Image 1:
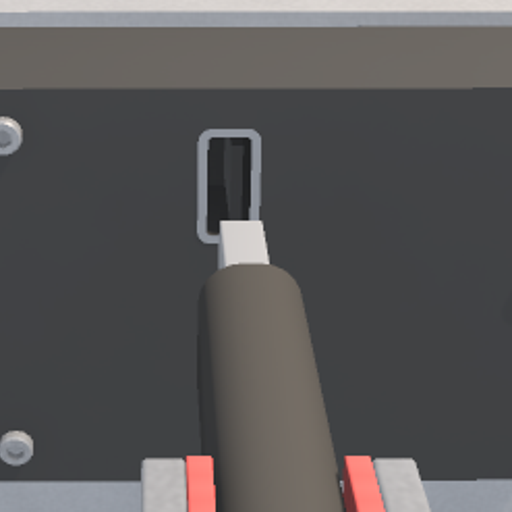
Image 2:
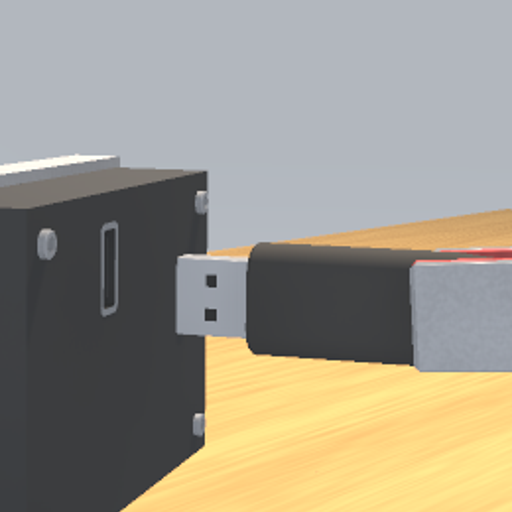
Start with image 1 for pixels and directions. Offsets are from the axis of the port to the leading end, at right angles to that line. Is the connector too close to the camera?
No.
